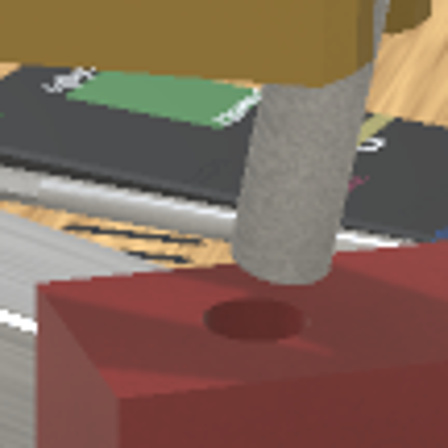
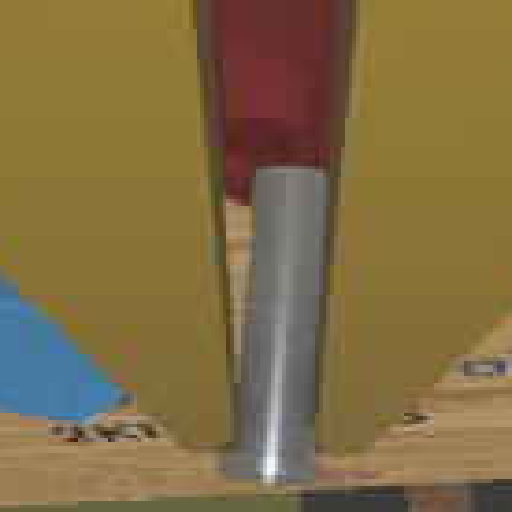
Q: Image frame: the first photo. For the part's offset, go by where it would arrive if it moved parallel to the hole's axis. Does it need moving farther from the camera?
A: No.
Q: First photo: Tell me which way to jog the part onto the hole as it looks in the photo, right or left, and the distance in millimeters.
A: Left, 2 millimeters
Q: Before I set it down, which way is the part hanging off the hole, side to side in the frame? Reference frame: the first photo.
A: Right
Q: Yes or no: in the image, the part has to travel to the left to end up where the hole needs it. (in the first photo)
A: Yes
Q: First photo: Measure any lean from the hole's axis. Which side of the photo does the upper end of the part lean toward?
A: The right.
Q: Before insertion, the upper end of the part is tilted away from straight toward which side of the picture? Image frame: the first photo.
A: Right
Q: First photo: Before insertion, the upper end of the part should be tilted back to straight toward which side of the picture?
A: Left
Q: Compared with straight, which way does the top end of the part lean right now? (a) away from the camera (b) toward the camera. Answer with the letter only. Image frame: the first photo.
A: b
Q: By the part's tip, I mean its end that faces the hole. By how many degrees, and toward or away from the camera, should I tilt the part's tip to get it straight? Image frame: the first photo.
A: 9.2 degrees, toward the camera.
